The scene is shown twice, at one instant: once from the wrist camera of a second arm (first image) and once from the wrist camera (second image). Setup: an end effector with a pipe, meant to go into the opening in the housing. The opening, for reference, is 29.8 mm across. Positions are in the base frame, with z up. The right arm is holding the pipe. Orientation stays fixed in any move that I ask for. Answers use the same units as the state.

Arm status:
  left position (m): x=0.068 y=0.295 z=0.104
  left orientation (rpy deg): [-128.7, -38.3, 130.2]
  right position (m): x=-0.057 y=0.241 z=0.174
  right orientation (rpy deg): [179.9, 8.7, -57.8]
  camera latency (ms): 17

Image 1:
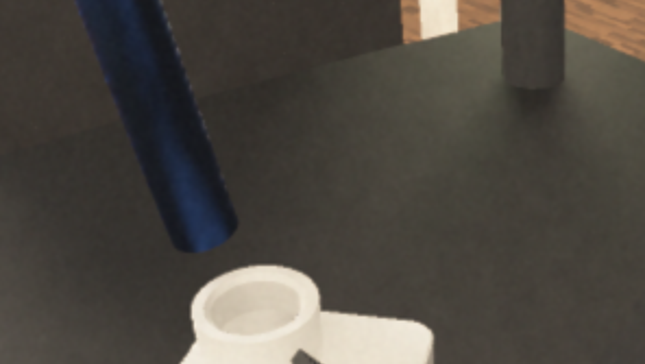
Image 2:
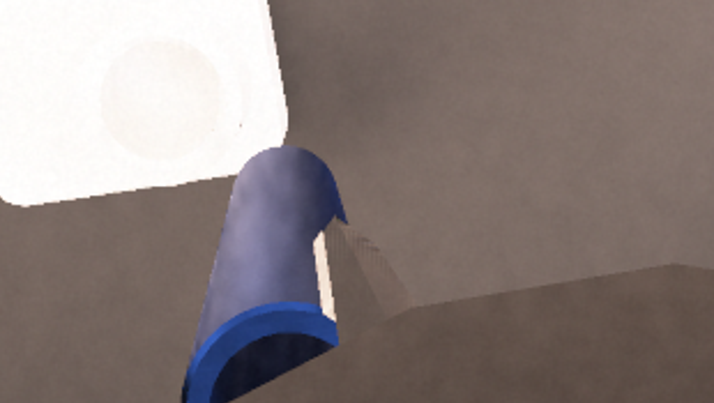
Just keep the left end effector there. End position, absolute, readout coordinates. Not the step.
x=0.068 y=0.295 z=0.104
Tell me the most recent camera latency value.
17 ms
